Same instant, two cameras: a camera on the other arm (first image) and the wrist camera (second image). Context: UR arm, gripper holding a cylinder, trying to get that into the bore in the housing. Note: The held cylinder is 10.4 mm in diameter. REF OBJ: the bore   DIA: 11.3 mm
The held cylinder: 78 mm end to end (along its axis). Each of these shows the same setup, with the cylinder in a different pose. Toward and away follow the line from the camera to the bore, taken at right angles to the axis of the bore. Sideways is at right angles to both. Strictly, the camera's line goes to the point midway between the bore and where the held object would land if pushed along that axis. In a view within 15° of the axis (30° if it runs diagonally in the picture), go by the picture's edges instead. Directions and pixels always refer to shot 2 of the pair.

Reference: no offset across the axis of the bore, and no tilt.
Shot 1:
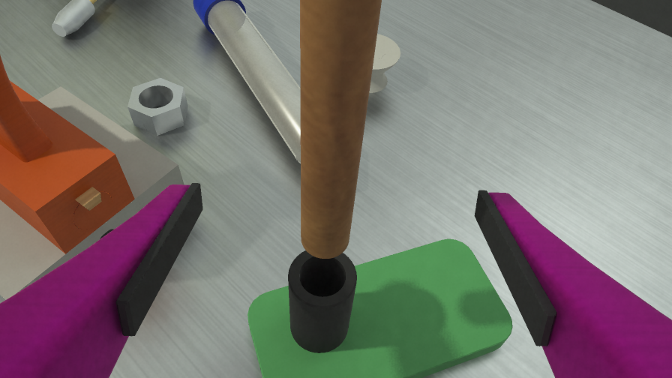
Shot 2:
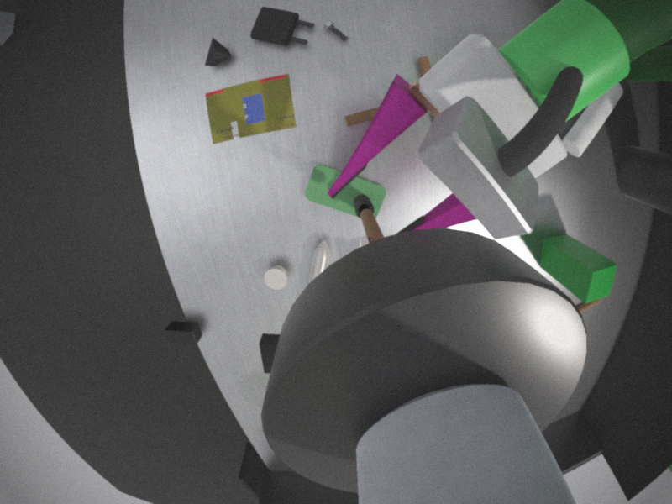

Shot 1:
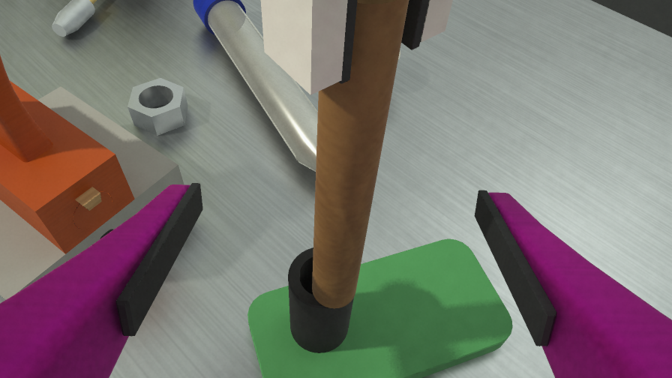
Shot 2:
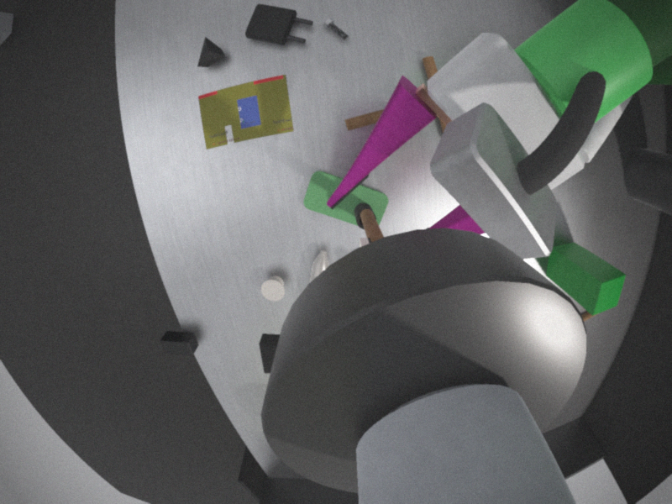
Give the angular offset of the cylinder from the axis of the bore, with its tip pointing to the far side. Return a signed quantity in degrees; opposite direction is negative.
0.0

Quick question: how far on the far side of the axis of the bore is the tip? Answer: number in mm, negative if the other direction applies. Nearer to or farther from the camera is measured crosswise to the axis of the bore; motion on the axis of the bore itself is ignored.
-4.1

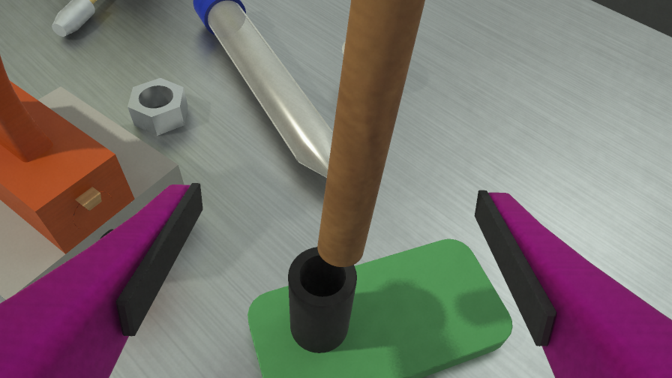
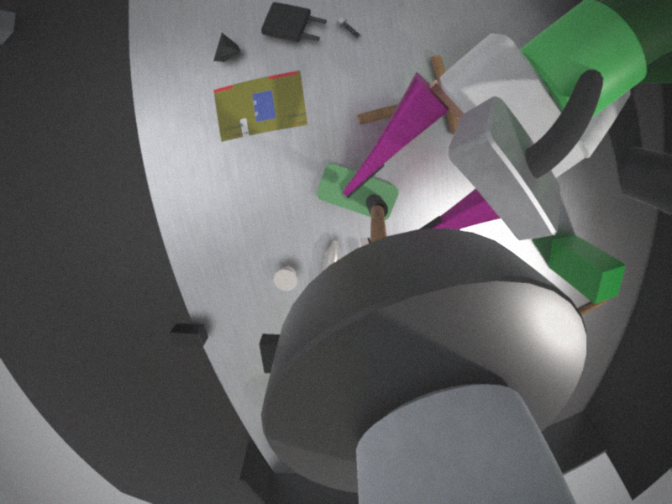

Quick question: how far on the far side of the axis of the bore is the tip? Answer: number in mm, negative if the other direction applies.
-3.3

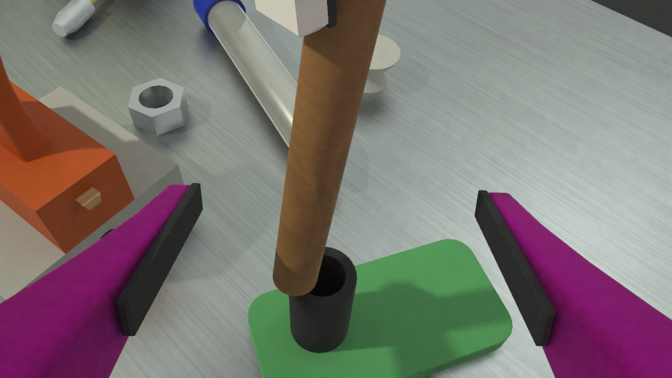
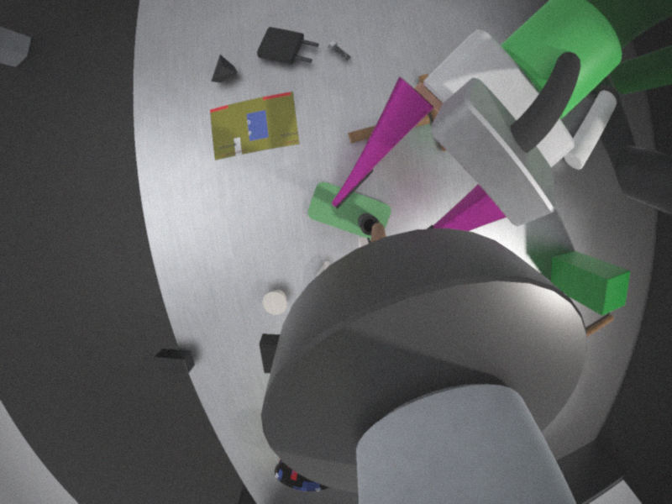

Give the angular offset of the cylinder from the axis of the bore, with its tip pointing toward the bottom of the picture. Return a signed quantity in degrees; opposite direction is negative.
0.1

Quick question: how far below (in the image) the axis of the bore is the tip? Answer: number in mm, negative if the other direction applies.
2.5

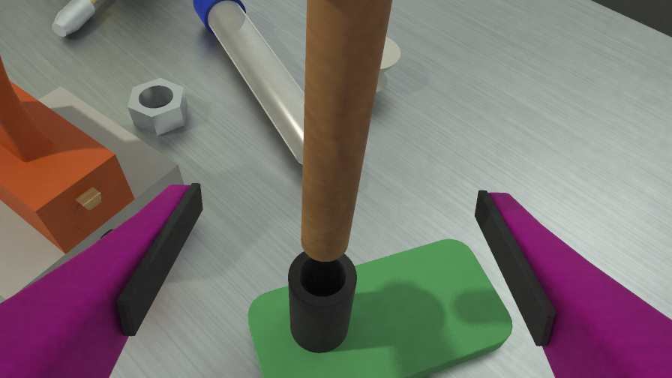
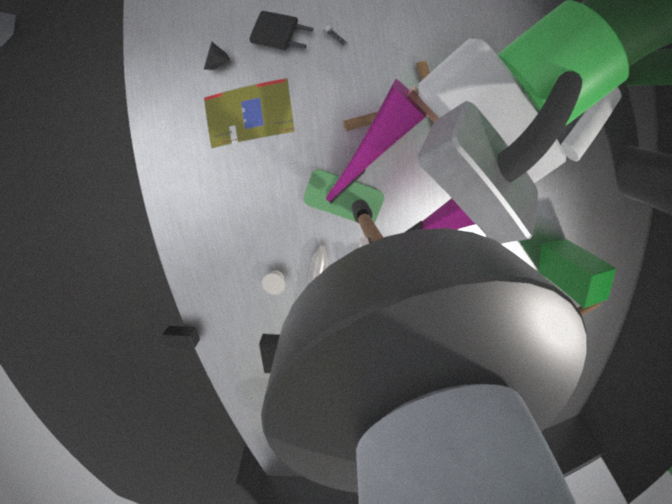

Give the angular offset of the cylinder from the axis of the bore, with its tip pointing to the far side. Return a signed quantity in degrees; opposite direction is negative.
2.1

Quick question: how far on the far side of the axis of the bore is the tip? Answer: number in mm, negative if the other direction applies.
0.2
